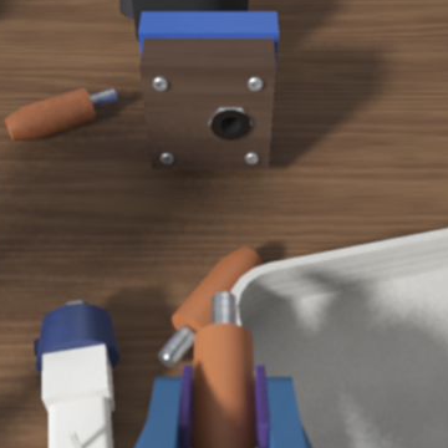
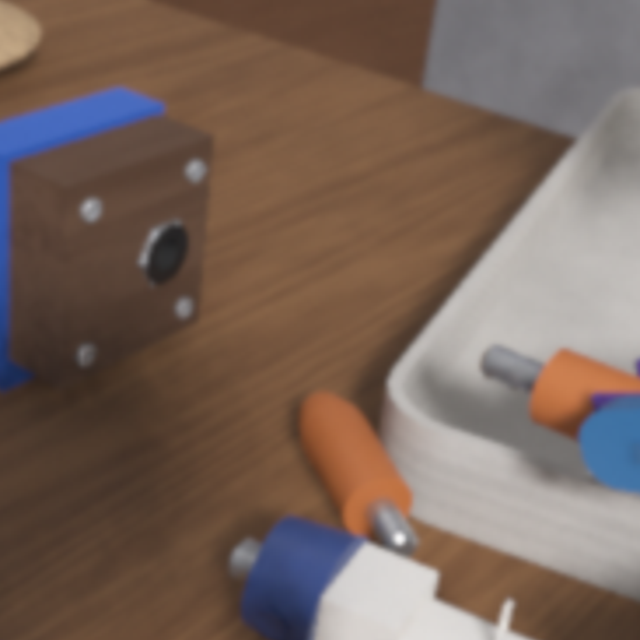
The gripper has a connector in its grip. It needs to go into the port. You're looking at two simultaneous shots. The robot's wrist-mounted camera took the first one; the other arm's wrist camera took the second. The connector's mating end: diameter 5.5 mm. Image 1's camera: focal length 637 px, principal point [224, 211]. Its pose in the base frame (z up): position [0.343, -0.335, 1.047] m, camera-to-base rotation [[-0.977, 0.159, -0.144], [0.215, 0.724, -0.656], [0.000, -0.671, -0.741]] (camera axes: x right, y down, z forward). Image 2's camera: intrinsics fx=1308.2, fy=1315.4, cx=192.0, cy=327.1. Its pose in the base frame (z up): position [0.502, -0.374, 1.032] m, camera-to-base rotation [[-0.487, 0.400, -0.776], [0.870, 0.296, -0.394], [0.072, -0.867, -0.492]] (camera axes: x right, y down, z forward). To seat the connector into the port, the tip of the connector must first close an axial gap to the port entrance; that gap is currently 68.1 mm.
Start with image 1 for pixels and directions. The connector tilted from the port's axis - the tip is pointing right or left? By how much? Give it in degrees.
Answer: 0.0°

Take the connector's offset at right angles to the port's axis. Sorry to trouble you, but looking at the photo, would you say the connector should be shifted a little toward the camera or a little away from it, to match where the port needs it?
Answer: away

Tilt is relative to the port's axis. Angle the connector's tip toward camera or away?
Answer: toward

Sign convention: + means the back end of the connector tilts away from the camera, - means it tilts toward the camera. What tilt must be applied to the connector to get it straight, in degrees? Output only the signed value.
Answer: +1.5

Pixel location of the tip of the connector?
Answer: [224, 296]

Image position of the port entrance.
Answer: [230, 125]

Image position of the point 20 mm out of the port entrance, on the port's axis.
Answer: [231, 171]

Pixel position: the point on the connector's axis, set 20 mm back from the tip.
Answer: [224, 378]

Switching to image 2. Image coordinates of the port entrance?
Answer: [167, 254]

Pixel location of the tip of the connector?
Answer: [486, 358]

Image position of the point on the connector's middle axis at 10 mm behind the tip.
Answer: [544, 383]

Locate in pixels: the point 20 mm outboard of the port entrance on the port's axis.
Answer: [249, 293]

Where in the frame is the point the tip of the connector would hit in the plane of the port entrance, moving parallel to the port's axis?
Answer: [163, 213]

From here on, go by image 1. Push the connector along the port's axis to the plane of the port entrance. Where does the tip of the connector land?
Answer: [224, 101]
